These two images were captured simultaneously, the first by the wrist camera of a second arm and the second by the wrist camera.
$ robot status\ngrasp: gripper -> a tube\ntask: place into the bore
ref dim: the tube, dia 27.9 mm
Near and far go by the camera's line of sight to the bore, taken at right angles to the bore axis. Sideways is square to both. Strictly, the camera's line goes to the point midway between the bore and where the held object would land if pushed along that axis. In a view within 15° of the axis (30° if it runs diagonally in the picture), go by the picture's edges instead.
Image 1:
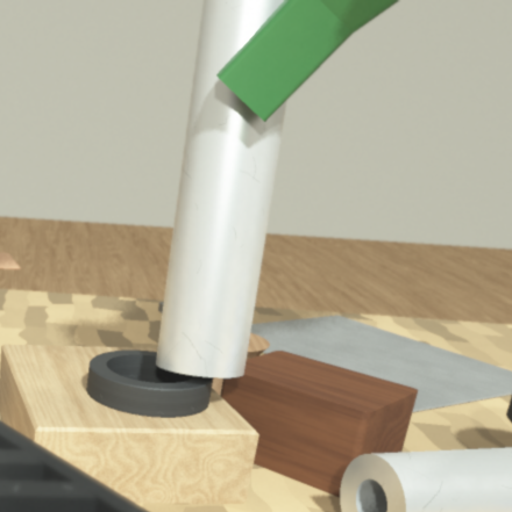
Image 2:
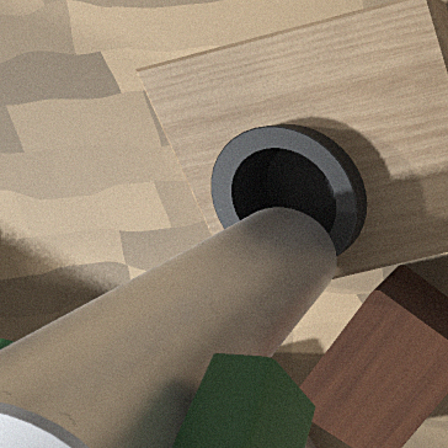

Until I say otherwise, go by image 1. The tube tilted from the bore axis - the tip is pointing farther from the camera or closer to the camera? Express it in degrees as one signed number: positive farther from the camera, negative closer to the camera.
-7

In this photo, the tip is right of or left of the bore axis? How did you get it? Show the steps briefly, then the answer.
Tip at [199, 368], bore at [150, 368]
Gap along the axis ≈ 2.0 mm
Pushed straight in, it lands at [198, 374]
Its miss has a component of 48.1 px right
Scale that way ≈ 3.13 px/mm
Offset = 48.1 / 3.13 = 15.4 mm
Answer: right

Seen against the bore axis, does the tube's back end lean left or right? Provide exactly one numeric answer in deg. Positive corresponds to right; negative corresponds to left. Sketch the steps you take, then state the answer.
Tip at [199, 368]
50 mm back along its center line: [221, 211]
If it were straight, that would be at [224, 212]
The difference has a component of 2.4 px left
At about 3.37 px/mm, that's 2.4 / 3.37 = 0.7 mm
Its back end leans asin(0.7 / 50) = 1° that way, so its tip points right
Answer: -1
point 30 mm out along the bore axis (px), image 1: [163, 278]
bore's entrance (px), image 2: [284, 201]
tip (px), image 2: [285, 256]
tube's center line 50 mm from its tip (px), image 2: [218, 312]
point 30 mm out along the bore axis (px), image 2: [230, 221]
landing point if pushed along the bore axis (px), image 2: [288, 254]

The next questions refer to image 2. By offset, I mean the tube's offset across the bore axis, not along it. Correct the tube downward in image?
No
